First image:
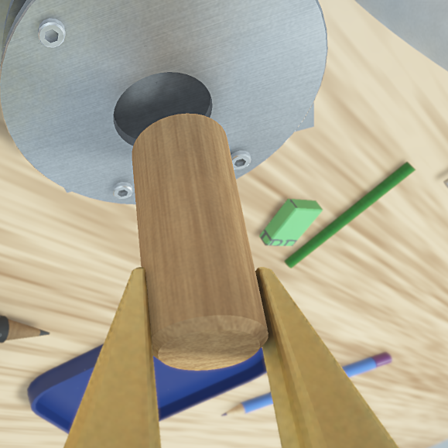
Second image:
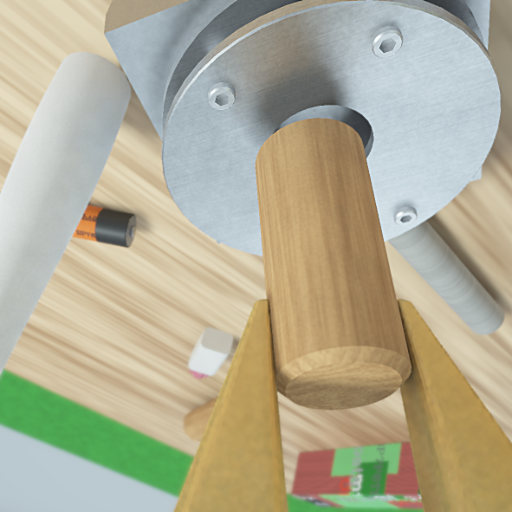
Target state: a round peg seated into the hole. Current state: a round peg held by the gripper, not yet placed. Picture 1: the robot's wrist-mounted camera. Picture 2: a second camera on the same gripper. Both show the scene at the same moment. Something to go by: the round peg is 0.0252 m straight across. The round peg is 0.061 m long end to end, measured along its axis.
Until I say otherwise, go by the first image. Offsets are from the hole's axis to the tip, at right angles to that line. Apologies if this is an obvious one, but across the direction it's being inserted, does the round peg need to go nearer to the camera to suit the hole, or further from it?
nearer
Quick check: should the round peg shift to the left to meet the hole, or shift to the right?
It should shift to the left.
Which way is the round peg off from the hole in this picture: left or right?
right
